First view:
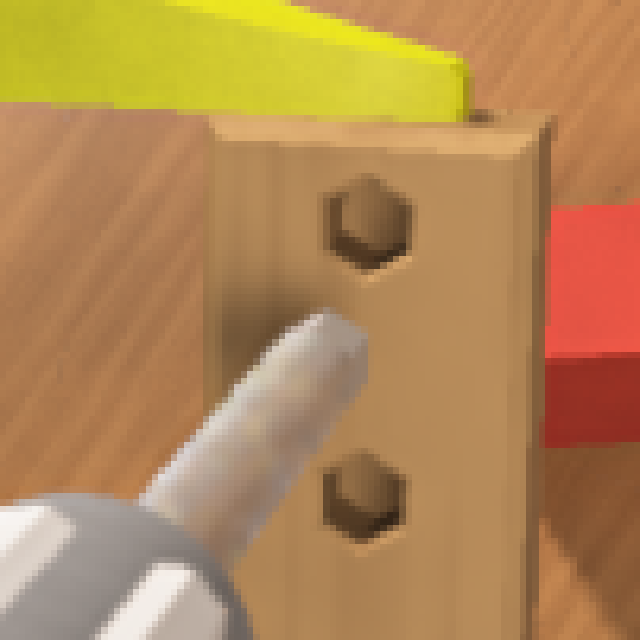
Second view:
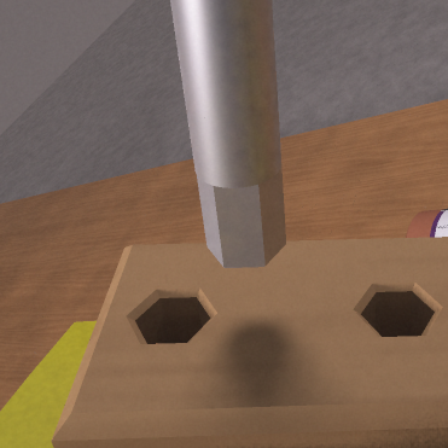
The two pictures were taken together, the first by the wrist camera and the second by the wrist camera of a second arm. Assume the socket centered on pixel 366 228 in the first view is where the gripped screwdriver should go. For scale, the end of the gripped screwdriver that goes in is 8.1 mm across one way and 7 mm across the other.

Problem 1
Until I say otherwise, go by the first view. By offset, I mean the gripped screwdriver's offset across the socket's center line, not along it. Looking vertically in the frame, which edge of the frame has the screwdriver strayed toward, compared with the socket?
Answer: The bottom edge
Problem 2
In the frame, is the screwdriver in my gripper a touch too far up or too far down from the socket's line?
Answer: down
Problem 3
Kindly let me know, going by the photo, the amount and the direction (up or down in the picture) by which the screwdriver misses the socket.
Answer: Down, 9.3 mm
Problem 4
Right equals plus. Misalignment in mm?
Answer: -1.9 mm
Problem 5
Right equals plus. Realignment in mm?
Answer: 1.9 mm
